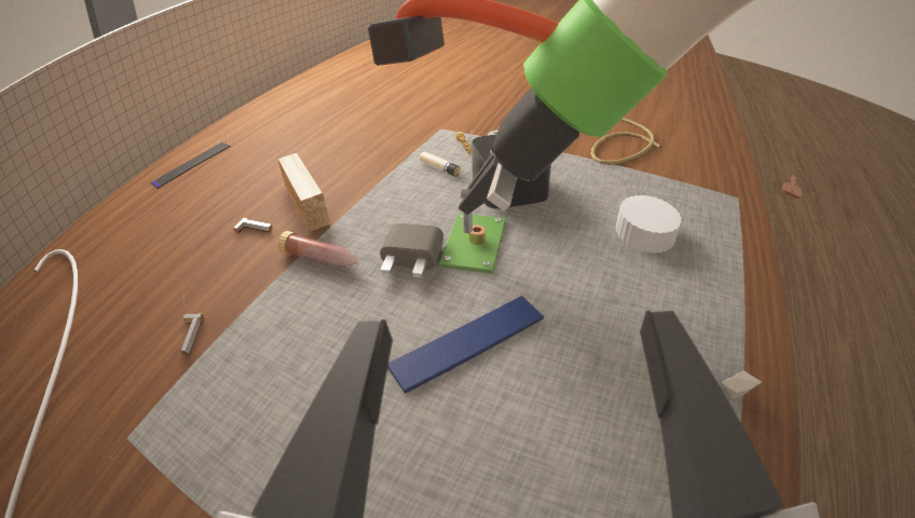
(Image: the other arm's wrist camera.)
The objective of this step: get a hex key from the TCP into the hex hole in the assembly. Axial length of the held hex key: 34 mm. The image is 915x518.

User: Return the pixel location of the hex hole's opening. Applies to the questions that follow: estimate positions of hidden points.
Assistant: (477, 229)
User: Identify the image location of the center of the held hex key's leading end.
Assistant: (467, 231)
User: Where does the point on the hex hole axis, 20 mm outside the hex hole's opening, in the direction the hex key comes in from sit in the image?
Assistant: (477, 206)
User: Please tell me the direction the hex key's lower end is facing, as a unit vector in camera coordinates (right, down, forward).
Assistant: [0.03, 0.75, 0.66]
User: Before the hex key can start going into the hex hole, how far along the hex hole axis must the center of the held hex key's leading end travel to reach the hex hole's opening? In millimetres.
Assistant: 5 mm
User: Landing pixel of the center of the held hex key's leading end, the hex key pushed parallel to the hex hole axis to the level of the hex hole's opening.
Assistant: (467, 237)
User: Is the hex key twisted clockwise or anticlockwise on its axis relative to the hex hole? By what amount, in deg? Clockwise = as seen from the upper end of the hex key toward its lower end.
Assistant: Can't tell exactly from this view: probably between 16° clockwise and 27° anticlockwise. A closer look or another angle would help.
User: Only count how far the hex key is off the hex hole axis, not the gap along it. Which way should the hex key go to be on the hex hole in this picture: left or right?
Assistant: right
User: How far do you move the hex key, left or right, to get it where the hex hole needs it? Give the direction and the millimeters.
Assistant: 7 mm right
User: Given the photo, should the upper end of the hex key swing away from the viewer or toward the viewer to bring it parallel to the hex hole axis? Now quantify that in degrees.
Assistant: 0°
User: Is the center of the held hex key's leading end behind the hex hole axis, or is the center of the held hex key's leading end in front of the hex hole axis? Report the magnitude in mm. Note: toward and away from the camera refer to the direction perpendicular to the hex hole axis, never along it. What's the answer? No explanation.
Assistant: 9 mm in front
